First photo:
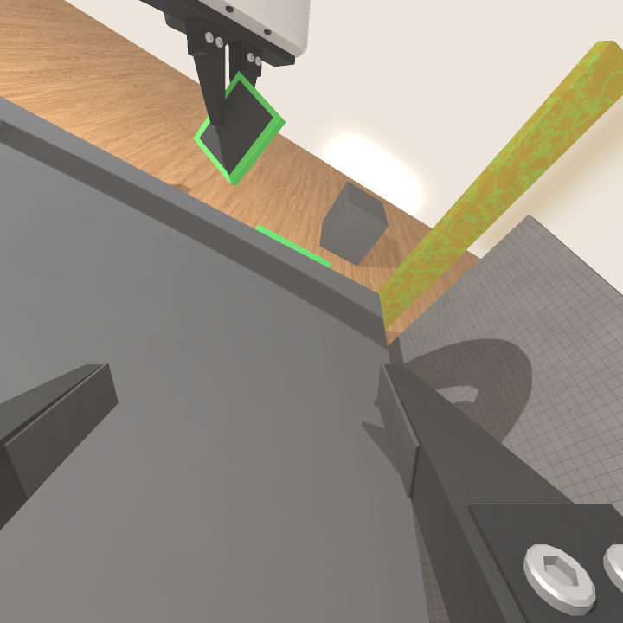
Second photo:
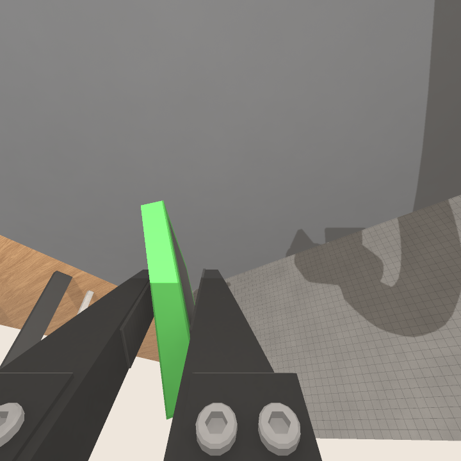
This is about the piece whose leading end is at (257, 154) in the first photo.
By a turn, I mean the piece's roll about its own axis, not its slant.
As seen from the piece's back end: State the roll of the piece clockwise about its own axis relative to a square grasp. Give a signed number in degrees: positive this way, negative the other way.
-17
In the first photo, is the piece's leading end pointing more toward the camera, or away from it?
Toward
